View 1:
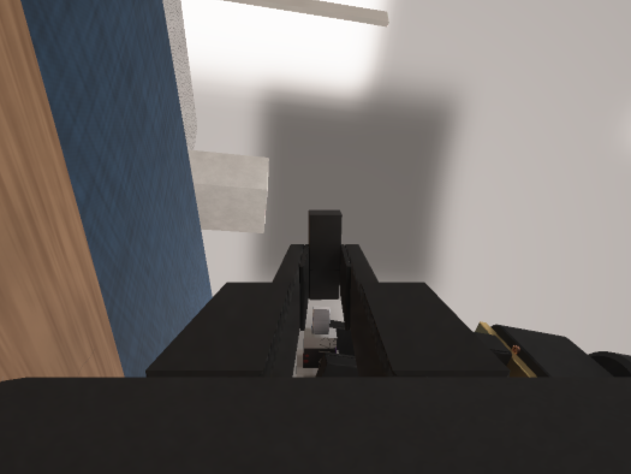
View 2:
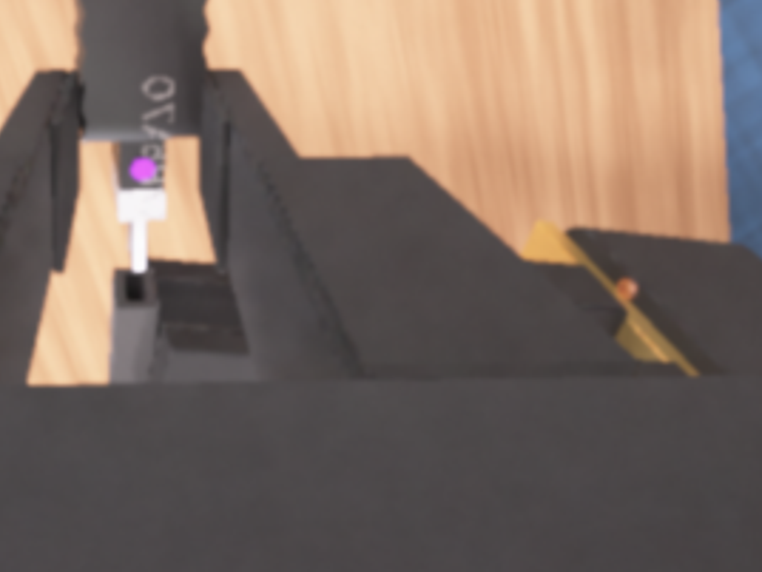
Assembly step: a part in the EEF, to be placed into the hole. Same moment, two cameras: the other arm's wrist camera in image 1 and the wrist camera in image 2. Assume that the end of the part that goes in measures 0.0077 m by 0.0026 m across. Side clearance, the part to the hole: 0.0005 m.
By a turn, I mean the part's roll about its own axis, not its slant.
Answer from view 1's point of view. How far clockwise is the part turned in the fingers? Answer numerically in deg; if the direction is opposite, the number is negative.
7
